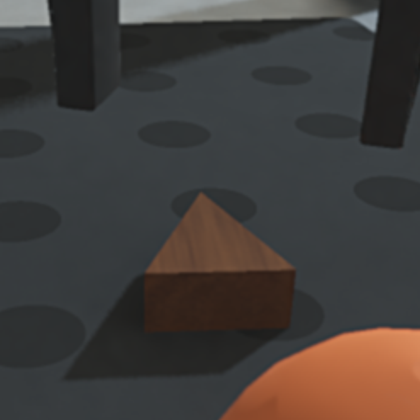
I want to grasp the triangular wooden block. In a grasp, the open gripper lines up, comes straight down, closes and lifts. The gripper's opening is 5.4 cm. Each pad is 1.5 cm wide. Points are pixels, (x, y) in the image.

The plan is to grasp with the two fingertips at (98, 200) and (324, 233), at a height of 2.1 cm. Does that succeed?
No.
